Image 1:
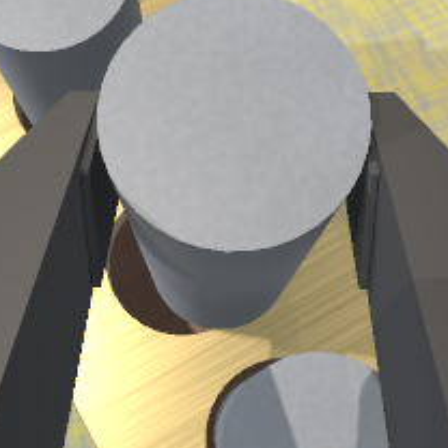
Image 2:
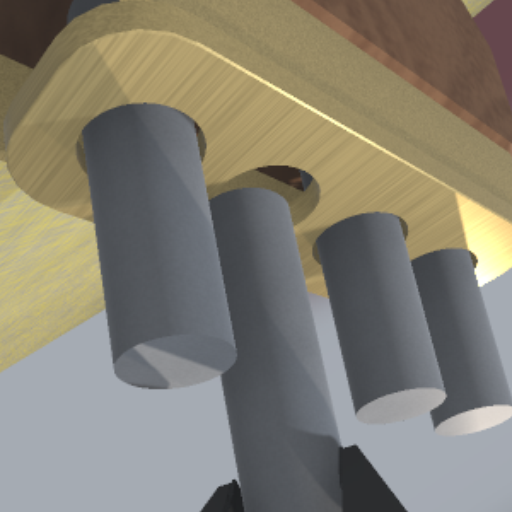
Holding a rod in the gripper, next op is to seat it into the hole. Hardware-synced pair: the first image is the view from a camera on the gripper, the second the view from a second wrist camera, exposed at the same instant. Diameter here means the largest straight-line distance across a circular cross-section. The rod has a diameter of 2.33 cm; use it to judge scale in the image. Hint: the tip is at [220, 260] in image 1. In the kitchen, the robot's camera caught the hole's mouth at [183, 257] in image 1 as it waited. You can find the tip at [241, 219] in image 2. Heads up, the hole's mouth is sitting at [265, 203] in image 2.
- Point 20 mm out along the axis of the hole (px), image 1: [180, 237]
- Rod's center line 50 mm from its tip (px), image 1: [226, 197]
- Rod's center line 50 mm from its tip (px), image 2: [280, 411]
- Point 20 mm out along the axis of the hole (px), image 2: [281, 275]
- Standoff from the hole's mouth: 3 mm
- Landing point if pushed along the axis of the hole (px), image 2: [240, 209]
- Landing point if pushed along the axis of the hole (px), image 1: [220, 263]
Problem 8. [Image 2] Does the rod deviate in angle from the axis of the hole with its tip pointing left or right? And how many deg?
0 degrees
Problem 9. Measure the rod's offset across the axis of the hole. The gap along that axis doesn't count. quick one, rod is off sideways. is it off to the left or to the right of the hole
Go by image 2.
to the left
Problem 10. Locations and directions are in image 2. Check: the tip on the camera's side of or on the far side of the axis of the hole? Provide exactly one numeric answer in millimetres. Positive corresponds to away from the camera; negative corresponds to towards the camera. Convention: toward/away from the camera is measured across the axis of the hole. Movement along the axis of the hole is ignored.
0
